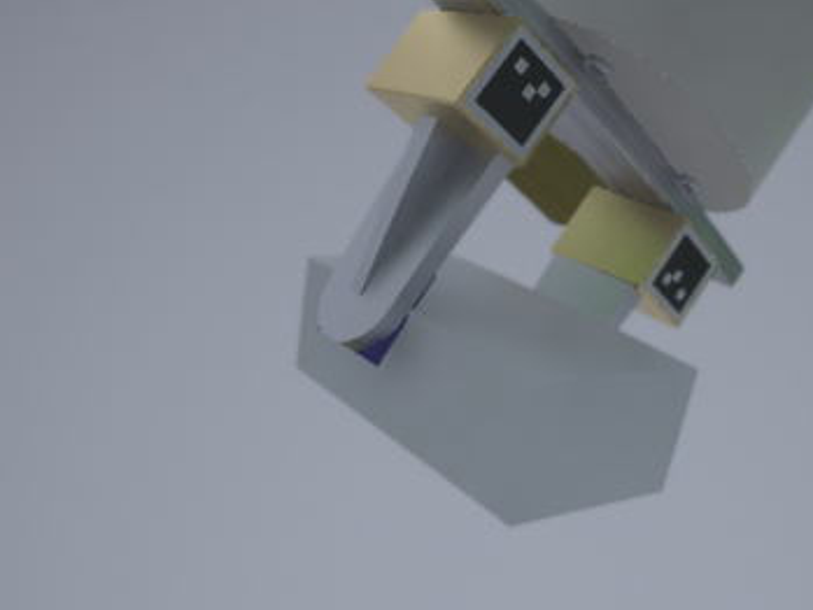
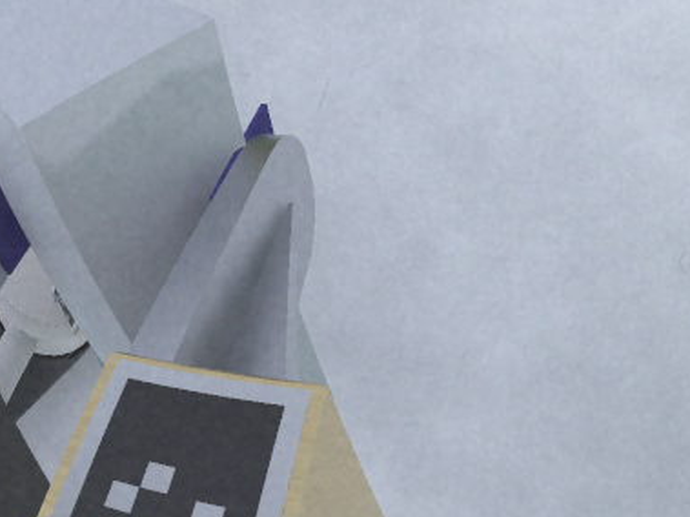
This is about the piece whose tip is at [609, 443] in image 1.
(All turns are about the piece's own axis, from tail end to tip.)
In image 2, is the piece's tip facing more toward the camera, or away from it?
away
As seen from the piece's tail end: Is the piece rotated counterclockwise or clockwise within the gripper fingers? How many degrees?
clockwise, 30°
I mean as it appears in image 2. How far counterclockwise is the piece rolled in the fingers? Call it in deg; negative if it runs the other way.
-30
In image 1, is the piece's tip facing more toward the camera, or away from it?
toward
